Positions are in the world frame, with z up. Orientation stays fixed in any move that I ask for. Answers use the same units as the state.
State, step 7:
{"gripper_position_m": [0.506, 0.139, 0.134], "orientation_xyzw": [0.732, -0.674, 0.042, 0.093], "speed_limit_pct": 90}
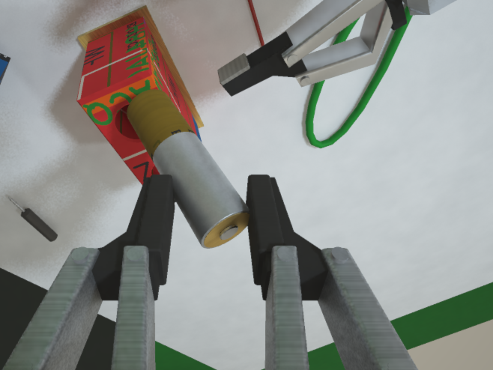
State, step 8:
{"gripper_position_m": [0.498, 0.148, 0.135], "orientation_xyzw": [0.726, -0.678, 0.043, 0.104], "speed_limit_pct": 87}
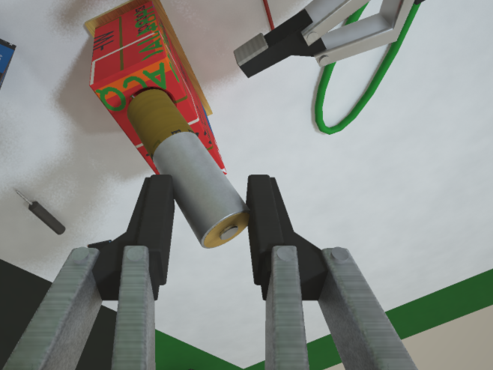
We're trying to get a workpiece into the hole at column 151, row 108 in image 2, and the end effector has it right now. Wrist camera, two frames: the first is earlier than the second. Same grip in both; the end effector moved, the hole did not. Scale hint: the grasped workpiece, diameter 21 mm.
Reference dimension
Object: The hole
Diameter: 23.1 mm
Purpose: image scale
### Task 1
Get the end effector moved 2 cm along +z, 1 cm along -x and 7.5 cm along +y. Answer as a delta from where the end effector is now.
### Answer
[-0.010, 0.075, 0.020]
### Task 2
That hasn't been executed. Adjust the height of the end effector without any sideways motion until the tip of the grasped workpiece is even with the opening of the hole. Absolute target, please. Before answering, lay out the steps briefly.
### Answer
Now at [0.498, 0.148, 0.135]
Move by [0.000, 0.000, -0.012]
x: 0.498 + 0.000 = 0.498
y: 0.148 + 0.000 = 0.148
z: 0.135 - 0.012 = 0.123
So: [0.498, 0.148, 0.123]
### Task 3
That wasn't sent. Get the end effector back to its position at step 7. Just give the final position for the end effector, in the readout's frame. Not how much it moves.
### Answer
[0.506, 0.139, 0.134]
